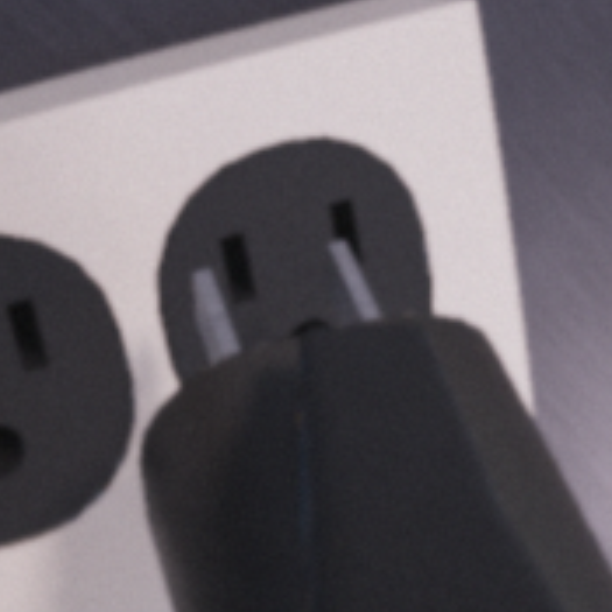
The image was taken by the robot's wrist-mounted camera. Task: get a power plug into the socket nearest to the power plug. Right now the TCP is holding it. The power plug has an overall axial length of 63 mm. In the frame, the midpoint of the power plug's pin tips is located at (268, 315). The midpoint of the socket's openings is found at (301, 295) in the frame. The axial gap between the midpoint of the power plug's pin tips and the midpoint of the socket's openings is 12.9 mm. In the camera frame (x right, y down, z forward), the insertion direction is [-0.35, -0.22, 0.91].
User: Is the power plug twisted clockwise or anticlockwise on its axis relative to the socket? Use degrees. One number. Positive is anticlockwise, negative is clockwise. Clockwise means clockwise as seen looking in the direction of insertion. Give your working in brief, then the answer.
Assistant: Across its leading end, its midline runs from (196, 331) to (339, 299)
Matched to the socket, that would run from (196, 332) to (339, 298)
So it's rolled about 1° clockwise
So: -1

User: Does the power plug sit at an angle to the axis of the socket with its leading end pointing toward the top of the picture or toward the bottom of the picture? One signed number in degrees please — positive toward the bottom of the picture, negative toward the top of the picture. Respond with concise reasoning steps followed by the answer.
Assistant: Leading end at (268, 315)
10 mm back along its center line: (300, 393)
If it were straight, that would be at (311, 345)
The difference has a component of 51.9 px toward the bottom of the picture
At about 10.58 px/mm, that's 51.9 / 10.58 = 4.9 mm
Its tail end leans asin(4.9 / 10) = 29° that way, so its leading end points toward the top of the picture
So: -29

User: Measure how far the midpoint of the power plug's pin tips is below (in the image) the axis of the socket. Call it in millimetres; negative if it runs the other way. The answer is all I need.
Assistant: -2.4
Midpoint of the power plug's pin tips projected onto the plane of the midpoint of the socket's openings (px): (221, 282)
